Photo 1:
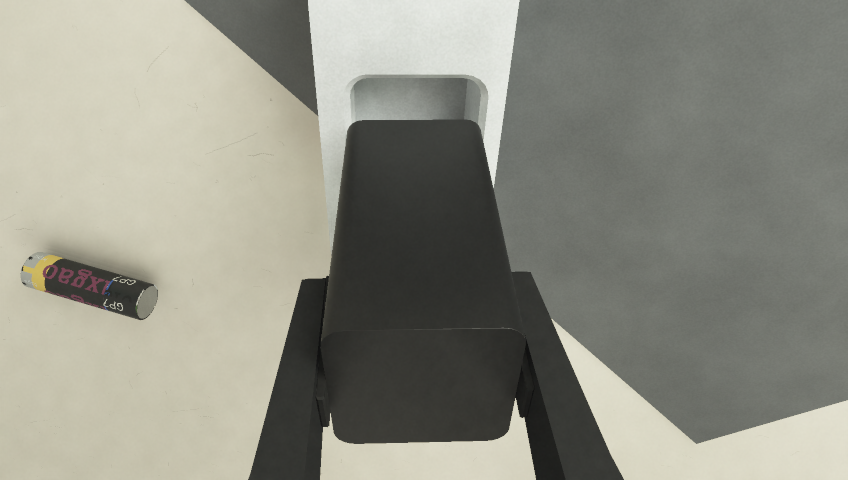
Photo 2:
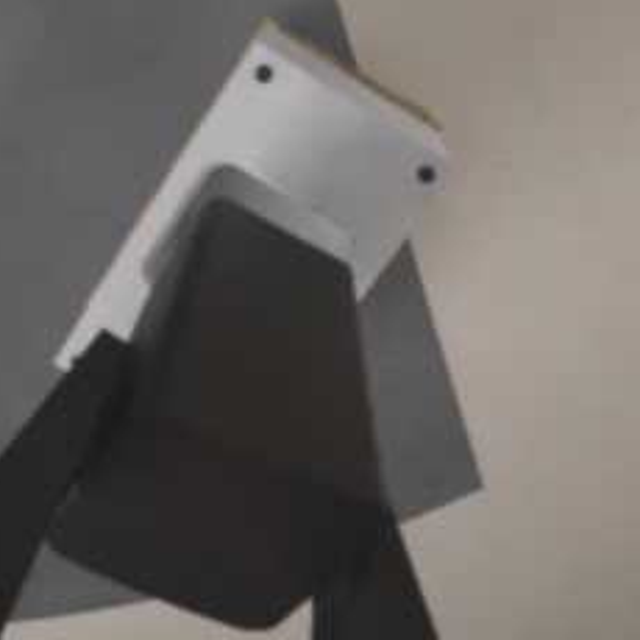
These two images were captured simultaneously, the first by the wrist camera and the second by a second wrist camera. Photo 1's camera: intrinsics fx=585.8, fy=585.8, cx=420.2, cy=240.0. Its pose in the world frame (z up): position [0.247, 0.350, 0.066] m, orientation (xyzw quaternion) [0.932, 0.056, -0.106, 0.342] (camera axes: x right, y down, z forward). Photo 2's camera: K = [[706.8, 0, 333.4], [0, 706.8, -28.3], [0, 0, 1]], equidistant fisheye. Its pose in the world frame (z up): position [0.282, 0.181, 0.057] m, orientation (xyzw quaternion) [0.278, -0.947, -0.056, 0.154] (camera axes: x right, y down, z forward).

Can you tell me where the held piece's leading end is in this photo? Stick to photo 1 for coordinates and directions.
(414, 176)

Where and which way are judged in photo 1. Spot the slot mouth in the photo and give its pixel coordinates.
(415, 139)

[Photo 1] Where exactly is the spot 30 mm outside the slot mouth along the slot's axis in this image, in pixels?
(420, 196)

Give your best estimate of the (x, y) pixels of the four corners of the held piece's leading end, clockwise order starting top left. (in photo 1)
(345, 120), (482, 119), (473, 225), (354, 226)

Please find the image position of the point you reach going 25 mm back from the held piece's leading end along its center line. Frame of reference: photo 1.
(416, 231)

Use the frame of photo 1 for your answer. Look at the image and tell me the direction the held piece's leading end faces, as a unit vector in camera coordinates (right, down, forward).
[-0.03, -0.65, 0.76]

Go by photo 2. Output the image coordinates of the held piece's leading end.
(246, 293)

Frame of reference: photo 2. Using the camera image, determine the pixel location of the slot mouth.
(246, 261)

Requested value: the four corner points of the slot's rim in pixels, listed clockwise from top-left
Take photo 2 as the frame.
(219, 157), (357, 240), (273, 352), (141, 276)

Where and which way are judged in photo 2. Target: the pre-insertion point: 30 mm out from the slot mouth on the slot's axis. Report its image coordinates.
(232, 320)

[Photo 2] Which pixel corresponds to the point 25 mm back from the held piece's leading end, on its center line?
(236, 354)

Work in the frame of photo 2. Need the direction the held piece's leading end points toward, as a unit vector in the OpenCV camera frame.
[-0.04, -0.05, 1.00]

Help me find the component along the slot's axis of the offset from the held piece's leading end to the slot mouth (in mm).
18.3

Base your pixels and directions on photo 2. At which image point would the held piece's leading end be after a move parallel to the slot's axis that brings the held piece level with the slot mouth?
(253, 259)

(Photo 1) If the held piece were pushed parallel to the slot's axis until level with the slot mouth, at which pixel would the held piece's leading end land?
(411, 143)

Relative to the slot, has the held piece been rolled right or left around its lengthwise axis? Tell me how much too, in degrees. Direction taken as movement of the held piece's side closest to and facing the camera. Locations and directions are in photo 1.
1° left

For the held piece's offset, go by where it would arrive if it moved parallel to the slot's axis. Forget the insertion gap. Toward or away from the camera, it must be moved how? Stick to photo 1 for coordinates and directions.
Toward the camera

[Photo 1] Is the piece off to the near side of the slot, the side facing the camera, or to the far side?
far

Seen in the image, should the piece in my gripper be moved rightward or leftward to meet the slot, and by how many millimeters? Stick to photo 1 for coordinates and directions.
Rightward, 1.4 mm

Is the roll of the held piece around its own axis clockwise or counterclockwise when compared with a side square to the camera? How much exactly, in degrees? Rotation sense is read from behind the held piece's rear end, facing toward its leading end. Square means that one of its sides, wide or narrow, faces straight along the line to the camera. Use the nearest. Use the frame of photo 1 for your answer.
2° clockwise
